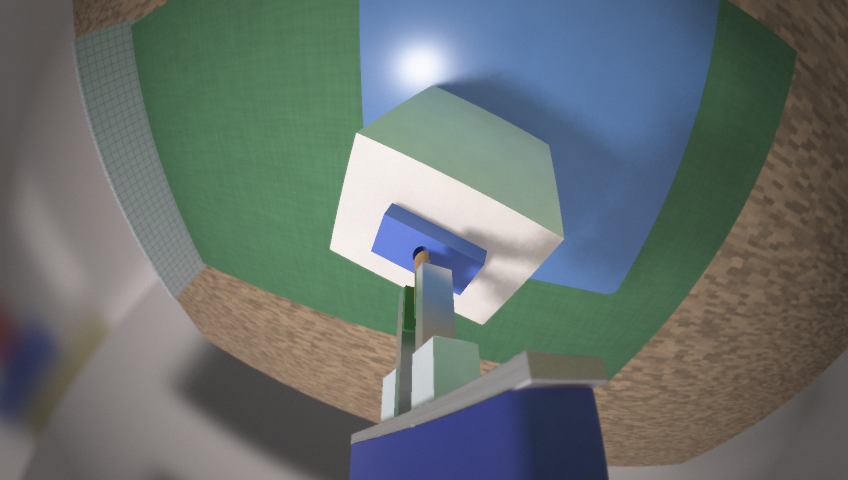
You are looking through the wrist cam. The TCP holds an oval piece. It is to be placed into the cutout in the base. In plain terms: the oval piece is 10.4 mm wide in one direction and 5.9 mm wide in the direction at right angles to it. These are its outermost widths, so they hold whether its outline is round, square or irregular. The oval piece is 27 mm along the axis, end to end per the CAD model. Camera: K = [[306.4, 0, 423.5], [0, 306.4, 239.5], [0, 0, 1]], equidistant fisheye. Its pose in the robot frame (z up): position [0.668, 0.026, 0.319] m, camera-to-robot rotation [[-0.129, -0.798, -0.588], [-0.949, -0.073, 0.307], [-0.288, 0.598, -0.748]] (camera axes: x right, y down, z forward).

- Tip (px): (421, 257)
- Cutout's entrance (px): (420, 255)
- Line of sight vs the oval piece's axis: 48 degrees
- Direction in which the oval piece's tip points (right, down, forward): [-0.01, -0.71, 0.71]

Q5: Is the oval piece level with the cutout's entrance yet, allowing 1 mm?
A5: Yes
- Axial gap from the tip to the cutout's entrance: 1.0 mm
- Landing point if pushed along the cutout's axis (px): (422, 256)

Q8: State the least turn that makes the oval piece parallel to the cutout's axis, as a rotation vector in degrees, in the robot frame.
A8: [-16, 9, 0]

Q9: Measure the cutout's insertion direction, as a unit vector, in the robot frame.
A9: [0.00, 0.00, -1.00]

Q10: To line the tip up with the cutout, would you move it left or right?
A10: Left

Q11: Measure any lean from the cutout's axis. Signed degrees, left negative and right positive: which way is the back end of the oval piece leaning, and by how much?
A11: +19°

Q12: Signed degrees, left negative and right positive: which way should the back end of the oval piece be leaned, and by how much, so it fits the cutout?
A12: -19°

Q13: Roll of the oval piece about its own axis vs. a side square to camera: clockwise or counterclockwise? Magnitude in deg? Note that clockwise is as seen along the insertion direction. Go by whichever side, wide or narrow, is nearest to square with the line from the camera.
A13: Clockwise, 25 degrees
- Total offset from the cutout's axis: 0.8 mm
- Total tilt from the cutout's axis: 19 degrees
